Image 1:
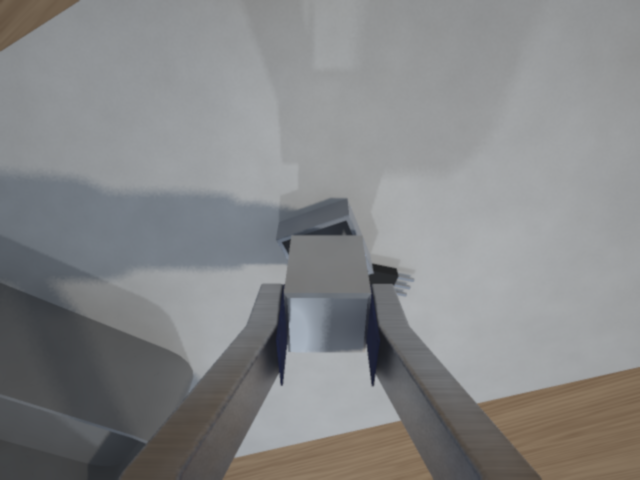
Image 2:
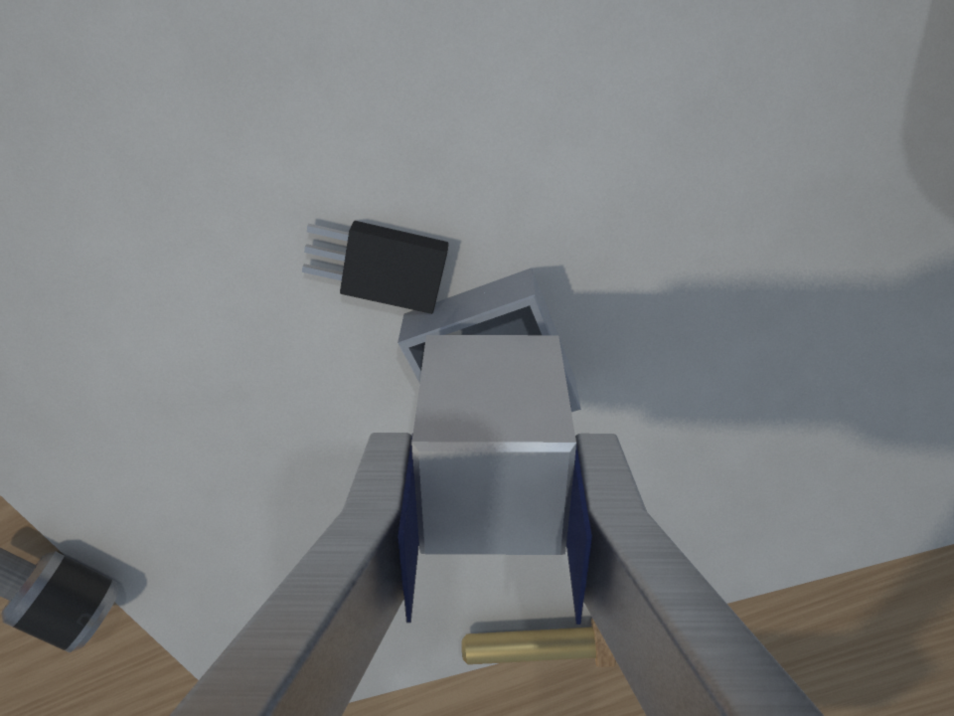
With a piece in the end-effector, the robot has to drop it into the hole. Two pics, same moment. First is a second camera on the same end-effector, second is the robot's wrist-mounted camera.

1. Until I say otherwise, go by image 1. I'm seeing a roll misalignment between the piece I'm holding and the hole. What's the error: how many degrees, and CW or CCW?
21.9° CW
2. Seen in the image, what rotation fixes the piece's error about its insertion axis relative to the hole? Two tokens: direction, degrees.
anticlockwise 21.9
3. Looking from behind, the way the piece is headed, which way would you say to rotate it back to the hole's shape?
Counterclockwise.
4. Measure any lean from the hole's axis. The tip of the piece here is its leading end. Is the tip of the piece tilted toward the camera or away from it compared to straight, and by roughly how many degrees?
Away from the camera, 1.7°
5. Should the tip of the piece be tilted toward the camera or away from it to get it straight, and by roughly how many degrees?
Toward the camera, 1.7°
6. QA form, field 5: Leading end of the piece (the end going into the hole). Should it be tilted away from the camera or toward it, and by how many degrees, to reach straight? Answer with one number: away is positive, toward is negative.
-1.7°
